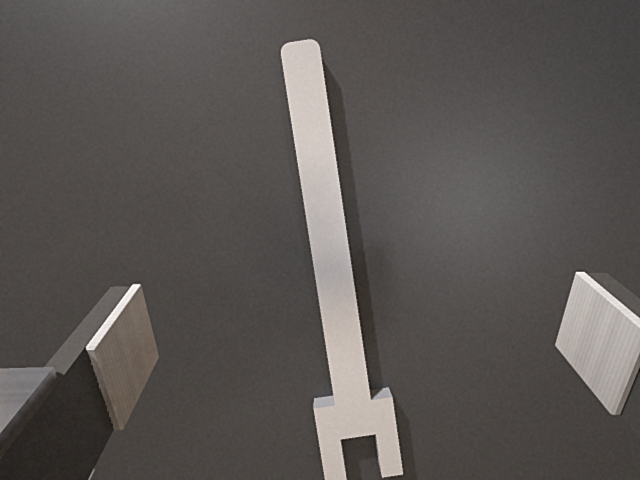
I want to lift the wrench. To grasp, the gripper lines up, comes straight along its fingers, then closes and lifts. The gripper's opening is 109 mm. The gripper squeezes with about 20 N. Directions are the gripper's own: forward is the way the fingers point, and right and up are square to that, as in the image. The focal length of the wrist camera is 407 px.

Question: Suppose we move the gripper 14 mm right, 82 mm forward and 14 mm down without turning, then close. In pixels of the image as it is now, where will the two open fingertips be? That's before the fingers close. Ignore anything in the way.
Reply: [252, 235] and [489, 229]

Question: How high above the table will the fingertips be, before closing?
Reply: 10 mm

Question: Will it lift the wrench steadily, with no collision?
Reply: Yes

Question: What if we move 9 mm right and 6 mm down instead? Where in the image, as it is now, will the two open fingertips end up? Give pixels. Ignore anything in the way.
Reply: [188, 339] and [591, 328]

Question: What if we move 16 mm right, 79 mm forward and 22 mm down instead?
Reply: [256, 255] and [491, 249]

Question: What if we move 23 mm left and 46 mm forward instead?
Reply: [132, 246] and [430, 238]

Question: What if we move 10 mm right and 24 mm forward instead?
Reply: [208, 274] and [551, 264]

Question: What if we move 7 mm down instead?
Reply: [156, 342] and [557, 331]

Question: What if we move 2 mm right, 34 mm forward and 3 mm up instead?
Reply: [191, 251] and [516, 242]

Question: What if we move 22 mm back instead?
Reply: [115, 382] and [619, 367]

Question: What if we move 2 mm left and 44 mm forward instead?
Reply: [189, 247] and [492, 238]
